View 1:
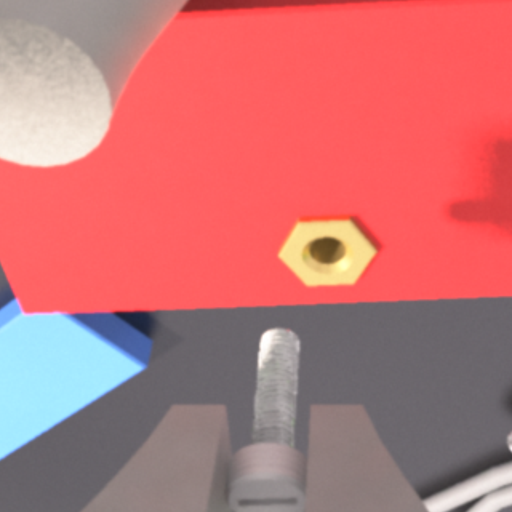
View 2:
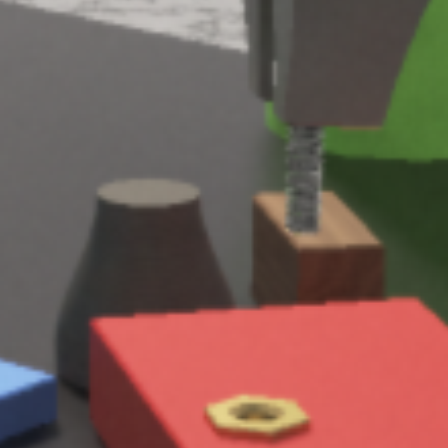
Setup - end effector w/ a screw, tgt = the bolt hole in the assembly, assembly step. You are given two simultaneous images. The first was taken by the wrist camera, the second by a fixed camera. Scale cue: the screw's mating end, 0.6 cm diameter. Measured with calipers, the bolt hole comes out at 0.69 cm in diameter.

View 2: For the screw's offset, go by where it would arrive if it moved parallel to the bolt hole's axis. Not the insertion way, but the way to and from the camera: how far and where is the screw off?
8.3 mm too far from the camera
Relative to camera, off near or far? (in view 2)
Far
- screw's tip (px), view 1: [280, 341]
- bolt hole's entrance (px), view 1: [327, 255]
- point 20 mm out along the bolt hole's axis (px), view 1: [325, 336]
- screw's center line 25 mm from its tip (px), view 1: [269, 476]
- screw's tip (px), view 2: [302, 230]
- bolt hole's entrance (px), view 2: [256, 412]
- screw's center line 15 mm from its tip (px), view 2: [305, 142]
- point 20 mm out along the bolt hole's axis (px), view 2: [258, 296]
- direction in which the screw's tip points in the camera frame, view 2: [0.00, 0.97, 0.23]
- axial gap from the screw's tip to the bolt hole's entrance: 29.1 mm
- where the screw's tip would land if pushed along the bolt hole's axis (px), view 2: [300, 397]
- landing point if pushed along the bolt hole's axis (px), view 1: [289, 219]
